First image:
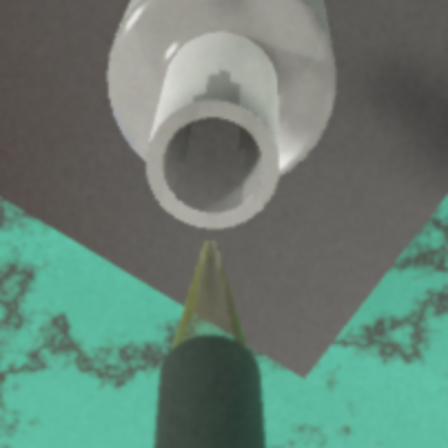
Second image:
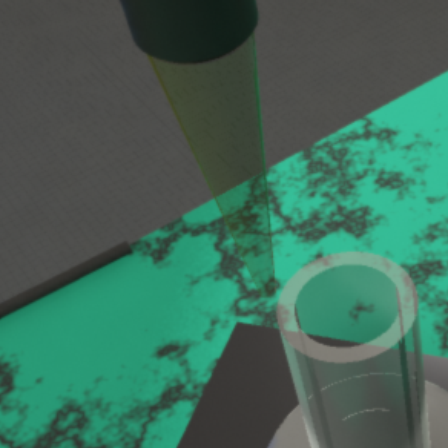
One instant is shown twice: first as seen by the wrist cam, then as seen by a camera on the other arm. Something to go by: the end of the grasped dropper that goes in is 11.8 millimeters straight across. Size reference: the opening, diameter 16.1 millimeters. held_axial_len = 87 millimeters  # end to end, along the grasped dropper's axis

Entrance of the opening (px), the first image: [212, 165]
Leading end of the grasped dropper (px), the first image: [210, 246]
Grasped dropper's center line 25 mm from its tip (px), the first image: [210, 311]
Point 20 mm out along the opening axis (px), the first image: [208, 209]
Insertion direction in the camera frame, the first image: [0.04, -0.45, 0.89]
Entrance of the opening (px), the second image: [347, 304]
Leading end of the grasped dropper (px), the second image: [267, 292]
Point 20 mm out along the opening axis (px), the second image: [331, 212]
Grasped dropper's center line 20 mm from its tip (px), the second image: [242, 196]
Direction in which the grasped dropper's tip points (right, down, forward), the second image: [0.02, 0.65, 0.76]
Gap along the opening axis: 8 mm
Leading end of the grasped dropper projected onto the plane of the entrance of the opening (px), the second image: [276, 324]
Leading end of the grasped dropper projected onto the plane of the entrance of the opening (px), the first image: [211, 229]
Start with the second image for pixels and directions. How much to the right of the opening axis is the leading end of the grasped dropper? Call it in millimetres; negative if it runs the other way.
-11
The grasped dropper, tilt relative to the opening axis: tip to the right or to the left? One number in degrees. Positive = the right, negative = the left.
-0.2
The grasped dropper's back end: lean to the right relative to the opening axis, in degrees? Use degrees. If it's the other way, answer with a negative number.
0.2
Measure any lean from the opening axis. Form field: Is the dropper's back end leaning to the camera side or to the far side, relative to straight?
The back end leans 2.1° to the camera side.
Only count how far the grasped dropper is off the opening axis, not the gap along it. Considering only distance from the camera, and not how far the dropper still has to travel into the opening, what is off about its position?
It is too close to the camera
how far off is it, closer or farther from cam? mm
closer, 1 mm
